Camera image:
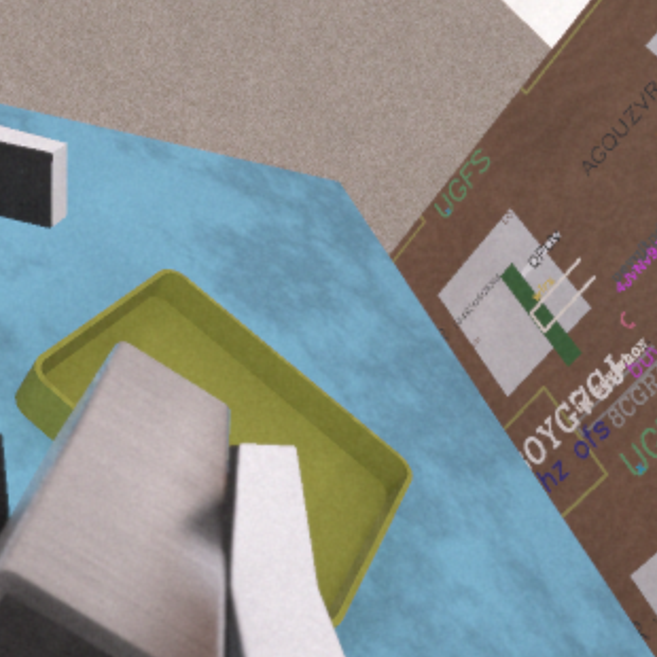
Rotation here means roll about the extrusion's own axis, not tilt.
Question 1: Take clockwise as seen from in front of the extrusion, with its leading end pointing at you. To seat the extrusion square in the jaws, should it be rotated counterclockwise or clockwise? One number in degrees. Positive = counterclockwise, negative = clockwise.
-30
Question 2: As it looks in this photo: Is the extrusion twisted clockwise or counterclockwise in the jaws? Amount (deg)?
30° clockwise
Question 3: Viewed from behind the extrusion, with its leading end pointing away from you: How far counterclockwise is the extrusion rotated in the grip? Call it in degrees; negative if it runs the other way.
-30
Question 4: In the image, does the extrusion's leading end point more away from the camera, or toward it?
away
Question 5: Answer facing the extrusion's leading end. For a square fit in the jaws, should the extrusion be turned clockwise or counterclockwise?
clockwise
